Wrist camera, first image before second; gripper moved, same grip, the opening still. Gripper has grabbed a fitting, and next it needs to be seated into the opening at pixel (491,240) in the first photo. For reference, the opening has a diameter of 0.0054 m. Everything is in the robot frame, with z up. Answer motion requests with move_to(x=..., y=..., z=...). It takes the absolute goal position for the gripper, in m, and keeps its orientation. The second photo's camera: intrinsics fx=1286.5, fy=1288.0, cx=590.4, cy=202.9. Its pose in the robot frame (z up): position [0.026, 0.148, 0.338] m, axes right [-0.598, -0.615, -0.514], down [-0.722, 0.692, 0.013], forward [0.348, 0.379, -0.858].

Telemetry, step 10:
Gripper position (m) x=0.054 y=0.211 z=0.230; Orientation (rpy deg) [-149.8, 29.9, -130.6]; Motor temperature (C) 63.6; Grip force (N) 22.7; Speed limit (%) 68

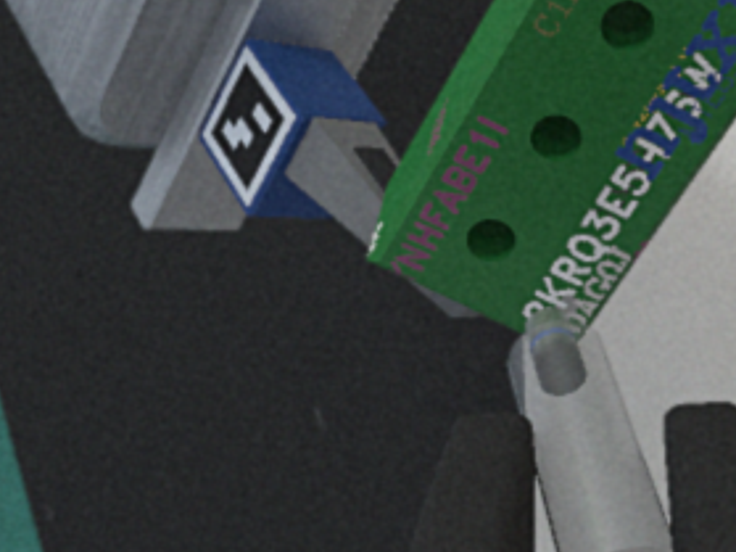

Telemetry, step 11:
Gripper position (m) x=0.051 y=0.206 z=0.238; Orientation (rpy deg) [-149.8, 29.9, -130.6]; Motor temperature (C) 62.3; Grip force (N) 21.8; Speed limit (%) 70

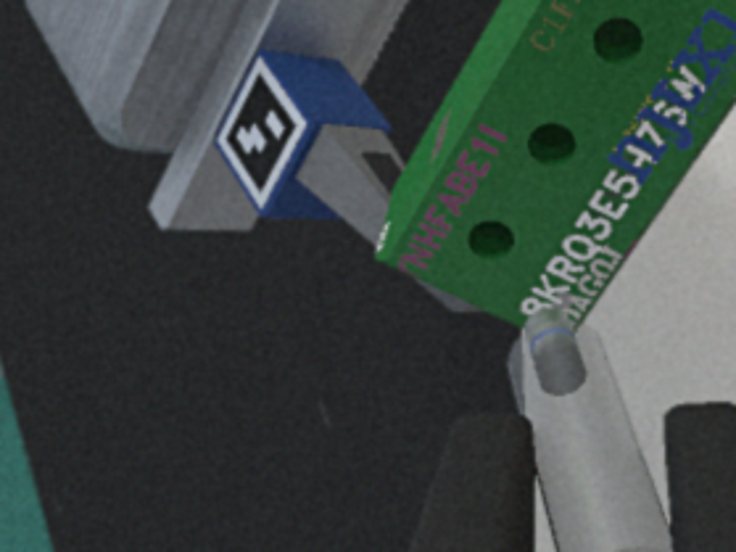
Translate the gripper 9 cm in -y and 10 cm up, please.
move_to(x=0.051, y=0.116, z=0.338)
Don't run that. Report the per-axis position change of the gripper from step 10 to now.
x=-0.003 y=-0.005 z=0.008
